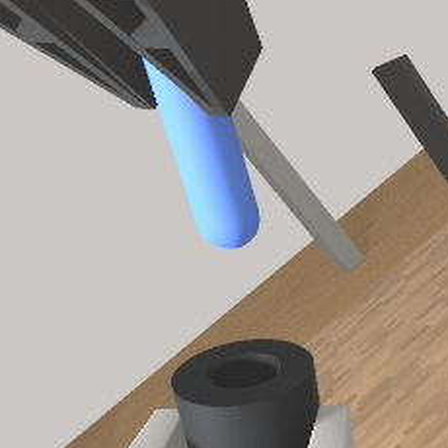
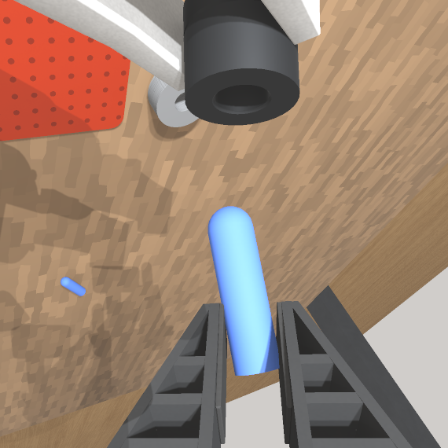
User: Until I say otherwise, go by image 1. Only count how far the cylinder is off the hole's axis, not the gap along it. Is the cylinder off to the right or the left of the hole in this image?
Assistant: The right

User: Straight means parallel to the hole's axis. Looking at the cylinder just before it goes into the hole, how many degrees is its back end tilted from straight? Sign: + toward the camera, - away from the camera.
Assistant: -7°

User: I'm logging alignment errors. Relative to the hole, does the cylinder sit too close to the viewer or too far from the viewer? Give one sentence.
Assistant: It sits too close to the viewer.

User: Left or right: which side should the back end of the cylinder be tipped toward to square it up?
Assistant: Right

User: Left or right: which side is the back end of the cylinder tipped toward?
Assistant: Left
